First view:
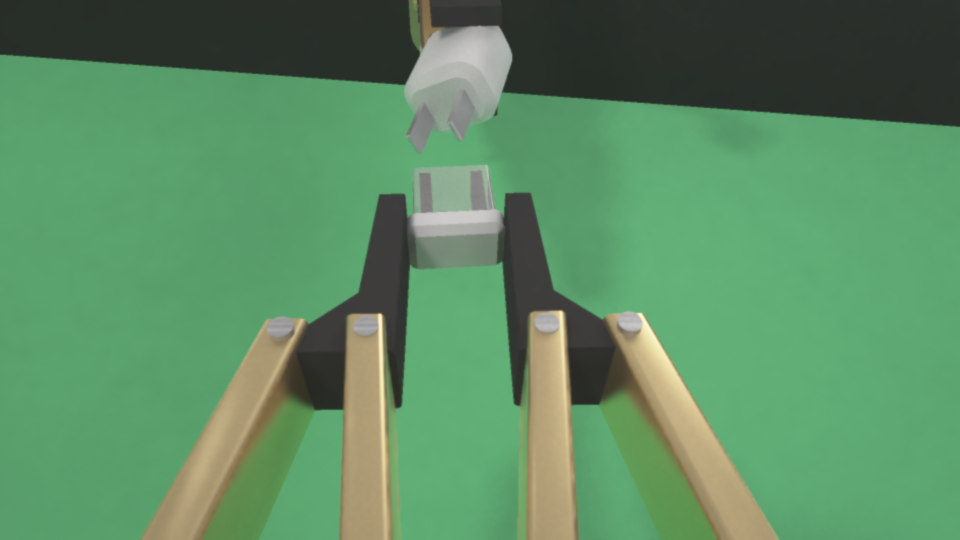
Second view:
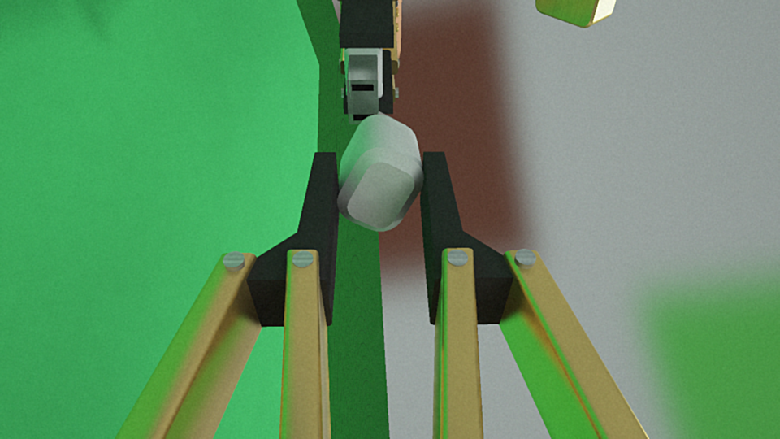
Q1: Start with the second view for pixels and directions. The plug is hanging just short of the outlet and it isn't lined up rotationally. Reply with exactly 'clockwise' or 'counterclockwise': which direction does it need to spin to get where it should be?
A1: counterclockwise

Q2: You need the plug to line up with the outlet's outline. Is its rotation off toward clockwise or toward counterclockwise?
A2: It's off toward clockwise.

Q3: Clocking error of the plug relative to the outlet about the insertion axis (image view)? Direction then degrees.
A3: CW 28 deg

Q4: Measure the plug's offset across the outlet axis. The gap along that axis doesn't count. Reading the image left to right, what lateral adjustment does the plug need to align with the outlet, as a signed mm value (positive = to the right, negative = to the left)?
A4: -5.1 mm

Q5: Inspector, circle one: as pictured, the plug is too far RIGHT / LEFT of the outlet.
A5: Right

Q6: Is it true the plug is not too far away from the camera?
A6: No

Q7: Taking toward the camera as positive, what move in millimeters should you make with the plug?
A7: 3.5 mm

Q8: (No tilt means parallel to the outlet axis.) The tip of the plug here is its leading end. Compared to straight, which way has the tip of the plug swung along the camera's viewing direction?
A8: Away from the camera

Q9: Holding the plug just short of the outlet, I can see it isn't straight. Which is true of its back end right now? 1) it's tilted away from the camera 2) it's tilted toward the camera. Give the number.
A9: 2

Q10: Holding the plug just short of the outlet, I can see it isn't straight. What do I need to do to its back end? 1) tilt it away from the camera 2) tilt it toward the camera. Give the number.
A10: 1

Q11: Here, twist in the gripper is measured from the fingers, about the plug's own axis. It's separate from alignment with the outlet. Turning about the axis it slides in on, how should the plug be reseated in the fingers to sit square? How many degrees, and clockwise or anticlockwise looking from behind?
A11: 28 degrees anticlockwise
